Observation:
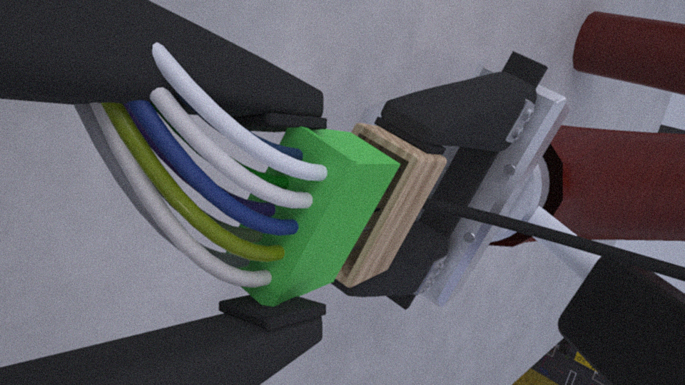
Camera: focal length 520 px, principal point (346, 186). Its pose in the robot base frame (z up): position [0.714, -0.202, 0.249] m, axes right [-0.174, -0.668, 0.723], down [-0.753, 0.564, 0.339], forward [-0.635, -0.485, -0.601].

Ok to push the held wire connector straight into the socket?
Yes. It's lined up and straight, so push it straight in.
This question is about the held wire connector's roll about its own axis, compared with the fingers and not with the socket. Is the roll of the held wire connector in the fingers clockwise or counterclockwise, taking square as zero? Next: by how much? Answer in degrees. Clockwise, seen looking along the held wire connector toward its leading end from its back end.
clockwise, 31°
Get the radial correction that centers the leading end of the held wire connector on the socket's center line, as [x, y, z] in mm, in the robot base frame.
[0.0, 0.0, -0.1]
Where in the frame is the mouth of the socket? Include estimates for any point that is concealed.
(353, 206)
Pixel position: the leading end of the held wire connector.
(342, 208)
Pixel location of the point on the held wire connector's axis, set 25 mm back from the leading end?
(284, 217)
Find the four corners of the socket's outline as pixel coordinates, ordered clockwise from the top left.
(359, 132), (409, 161), (347, 278), (302, 246)
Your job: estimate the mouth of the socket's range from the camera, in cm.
12.9 cm
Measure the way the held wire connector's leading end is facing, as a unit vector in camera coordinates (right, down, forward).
[0.44, -0.04, 0.90]
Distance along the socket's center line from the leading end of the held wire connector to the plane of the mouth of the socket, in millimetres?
6.1 mm
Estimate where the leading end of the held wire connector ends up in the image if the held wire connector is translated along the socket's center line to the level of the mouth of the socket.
(353, 206)
